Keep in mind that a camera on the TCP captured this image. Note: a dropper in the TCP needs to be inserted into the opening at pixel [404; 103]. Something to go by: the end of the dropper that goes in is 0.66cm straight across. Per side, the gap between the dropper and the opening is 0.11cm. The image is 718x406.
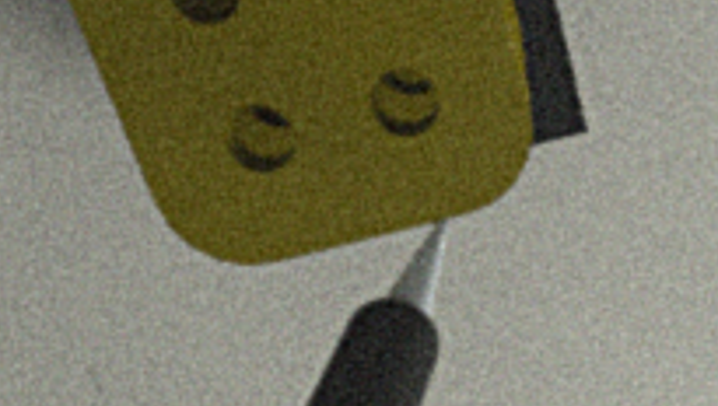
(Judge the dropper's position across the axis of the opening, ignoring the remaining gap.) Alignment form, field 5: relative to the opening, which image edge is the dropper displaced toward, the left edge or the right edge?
Right edge
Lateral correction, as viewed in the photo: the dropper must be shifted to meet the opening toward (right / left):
Left
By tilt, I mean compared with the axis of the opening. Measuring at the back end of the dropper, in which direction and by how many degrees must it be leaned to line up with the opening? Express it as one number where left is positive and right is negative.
-7°
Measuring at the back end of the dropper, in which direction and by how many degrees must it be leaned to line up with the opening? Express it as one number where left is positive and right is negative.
-7°
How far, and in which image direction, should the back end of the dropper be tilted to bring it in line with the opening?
7° to the right
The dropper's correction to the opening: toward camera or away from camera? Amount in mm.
Toward camera, 13 mm.
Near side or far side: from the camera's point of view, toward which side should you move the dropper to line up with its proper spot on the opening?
Near side
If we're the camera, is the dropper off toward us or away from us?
away from us
